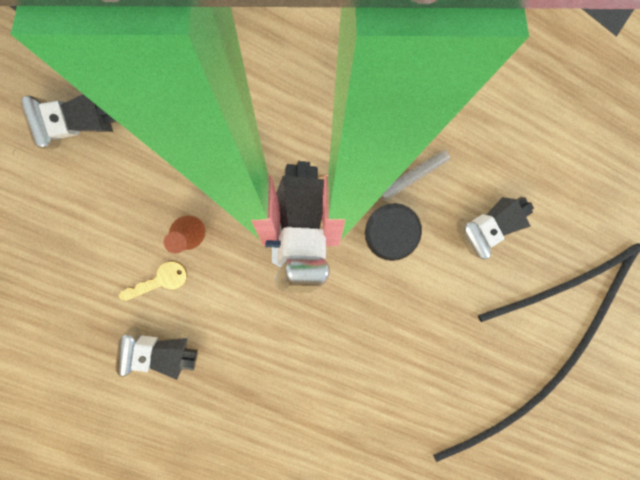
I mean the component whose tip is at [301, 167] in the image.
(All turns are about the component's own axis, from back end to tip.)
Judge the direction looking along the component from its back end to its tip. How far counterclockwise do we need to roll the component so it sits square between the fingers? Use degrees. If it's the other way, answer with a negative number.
12.4
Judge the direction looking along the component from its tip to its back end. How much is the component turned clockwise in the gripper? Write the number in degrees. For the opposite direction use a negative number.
-12.4
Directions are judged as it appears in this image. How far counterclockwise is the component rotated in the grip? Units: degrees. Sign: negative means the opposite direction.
-12.4
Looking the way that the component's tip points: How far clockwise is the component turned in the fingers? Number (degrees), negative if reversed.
12.4
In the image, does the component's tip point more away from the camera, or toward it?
Away
